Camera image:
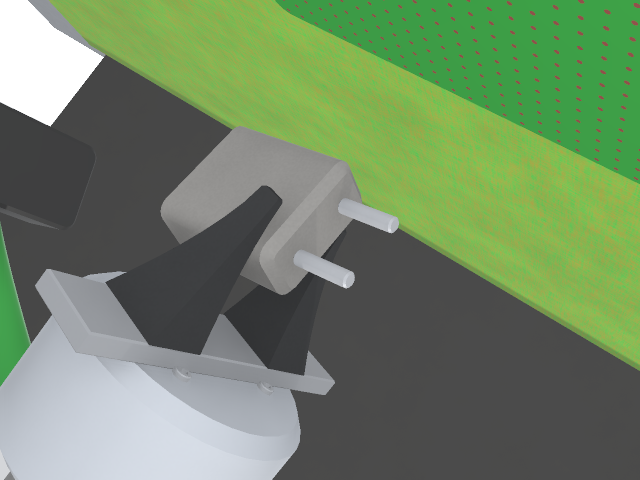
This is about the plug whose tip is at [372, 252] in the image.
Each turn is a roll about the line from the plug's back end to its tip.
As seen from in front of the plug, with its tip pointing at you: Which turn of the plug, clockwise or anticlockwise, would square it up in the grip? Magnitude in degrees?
anticlockwise, 27°

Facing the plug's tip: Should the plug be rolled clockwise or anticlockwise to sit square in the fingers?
anticlockwise

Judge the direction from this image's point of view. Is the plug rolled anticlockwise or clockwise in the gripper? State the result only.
clockwise
